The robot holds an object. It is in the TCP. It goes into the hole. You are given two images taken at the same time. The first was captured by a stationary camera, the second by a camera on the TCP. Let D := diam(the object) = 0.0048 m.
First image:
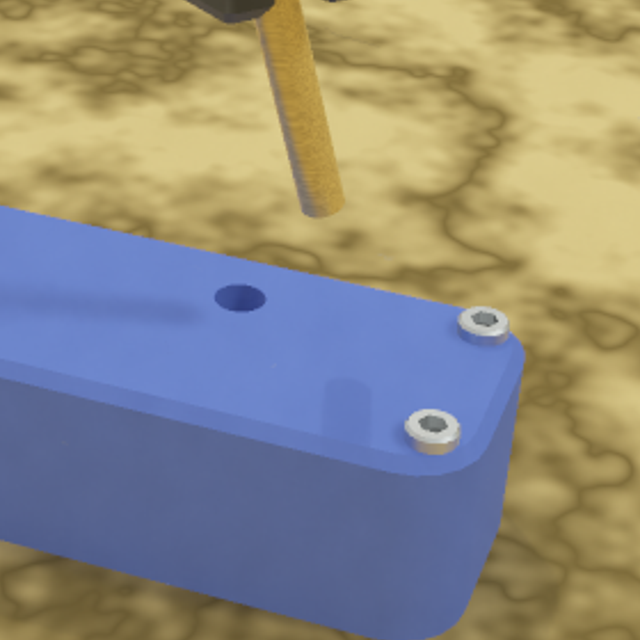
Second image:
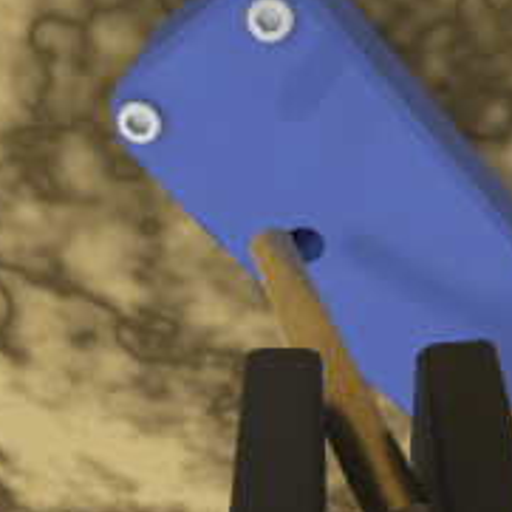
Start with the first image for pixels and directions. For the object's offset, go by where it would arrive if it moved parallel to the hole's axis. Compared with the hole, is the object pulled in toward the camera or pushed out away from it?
Pulled in
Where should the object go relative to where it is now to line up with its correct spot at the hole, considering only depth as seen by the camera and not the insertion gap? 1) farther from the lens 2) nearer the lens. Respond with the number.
1
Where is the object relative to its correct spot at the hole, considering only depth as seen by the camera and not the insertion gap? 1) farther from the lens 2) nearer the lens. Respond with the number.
2
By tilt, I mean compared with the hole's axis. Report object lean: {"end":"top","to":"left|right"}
{"end":"top","to":"left"}
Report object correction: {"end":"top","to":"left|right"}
{"end":"top","to":"right"}
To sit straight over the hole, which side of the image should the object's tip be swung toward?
Left
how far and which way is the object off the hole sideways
8.5 mm right
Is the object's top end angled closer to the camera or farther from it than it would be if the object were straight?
It's angled closer to the camera.
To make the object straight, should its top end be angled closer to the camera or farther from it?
It should be angled farther from the camera.
